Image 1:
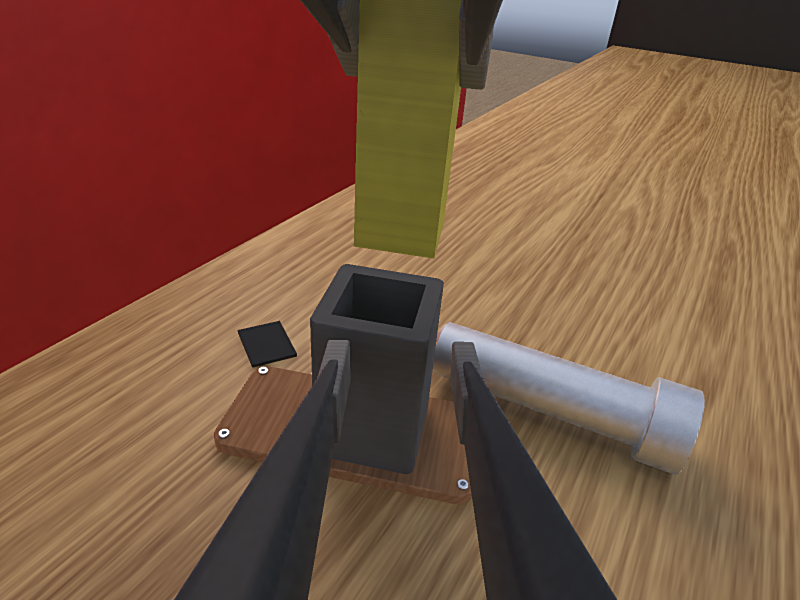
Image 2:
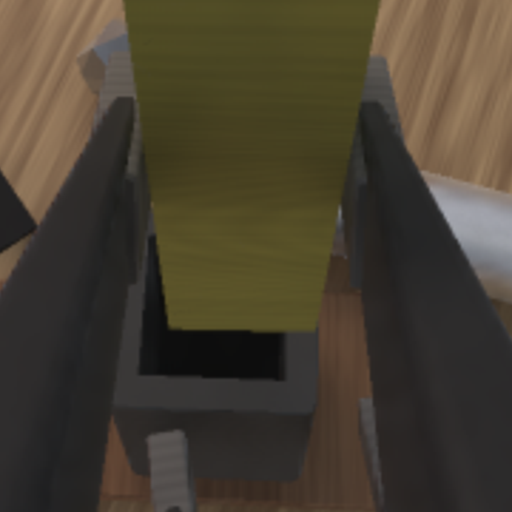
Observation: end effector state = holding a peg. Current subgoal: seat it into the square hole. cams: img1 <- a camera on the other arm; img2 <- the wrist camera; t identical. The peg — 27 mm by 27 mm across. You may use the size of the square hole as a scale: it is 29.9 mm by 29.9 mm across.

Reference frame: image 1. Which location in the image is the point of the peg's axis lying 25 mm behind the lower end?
[406, 164]

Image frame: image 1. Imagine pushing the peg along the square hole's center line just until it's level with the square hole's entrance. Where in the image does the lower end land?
[396, 301]

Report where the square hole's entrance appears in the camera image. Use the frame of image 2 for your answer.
[214, 305]

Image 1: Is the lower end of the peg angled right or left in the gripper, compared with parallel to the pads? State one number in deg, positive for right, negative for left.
0

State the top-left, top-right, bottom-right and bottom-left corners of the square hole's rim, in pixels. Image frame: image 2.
[148, 234], [287, 239], [285, 380], [137, 375]

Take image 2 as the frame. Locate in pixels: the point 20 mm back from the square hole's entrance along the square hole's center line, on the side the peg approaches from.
[213, 273]

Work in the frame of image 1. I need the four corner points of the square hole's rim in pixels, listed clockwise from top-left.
[353, 272], [426, 284], [412, 328], [330, 314]

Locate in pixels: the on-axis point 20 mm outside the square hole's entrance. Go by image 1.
[383, 252]

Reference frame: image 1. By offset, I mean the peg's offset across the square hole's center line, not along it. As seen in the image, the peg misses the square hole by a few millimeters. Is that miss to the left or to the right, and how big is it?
To the right, 5.7 mm

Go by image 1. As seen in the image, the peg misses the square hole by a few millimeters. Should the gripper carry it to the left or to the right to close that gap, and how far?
To the left, 5.7 mm

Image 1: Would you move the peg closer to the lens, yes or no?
No

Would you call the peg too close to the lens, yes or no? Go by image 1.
Yes

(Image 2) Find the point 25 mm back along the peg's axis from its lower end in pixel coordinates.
[244, 210]

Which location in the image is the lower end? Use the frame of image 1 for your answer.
[400, 234]

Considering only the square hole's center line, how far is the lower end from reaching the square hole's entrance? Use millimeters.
28.2 mm

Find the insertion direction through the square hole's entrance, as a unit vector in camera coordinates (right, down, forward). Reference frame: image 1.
[-0.06, 0.82, 0.57]

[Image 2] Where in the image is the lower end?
[243, 259]

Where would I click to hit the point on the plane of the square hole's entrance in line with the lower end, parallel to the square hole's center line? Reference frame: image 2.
[242, 305]

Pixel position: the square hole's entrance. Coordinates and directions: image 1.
[380, 298]
